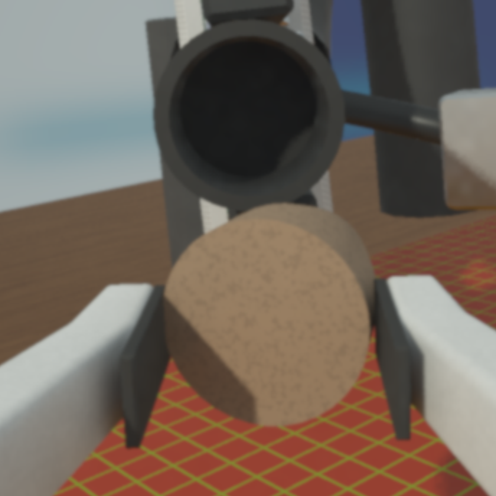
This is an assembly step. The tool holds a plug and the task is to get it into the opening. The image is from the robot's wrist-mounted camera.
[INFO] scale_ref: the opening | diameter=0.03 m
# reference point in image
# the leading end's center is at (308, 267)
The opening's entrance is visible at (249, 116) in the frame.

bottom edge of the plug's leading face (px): (308, 326)
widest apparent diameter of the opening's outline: 161 px
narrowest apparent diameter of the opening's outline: 159 px
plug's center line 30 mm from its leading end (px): (264, 322)
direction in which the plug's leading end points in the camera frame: [0.22, -0.14, 0.96]
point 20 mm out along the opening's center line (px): (250, 122)
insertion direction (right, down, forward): [-0.06, -0.09, 0.99]

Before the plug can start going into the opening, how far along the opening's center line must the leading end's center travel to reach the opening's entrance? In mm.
Hard to tell from nearly end-on: about 4 to 22 mm. A look from the side would settle it.
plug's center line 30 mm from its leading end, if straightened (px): (323, 312)
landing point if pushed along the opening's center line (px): (304, 255)
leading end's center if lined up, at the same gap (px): (250, 119)

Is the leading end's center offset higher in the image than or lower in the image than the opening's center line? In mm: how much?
lower, 26.4 mm

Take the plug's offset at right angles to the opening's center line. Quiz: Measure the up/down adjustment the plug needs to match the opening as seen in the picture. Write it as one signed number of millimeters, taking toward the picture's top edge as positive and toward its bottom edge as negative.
+26.4 mm

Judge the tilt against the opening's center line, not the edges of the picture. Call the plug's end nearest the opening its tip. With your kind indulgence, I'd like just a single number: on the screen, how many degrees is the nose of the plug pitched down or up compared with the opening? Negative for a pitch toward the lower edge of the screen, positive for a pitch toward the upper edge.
+3°

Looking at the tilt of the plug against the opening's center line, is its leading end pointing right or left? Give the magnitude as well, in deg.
right, 16°

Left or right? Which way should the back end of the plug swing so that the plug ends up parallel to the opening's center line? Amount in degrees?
right, 16°
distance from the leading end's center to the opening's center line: 28.3 mm
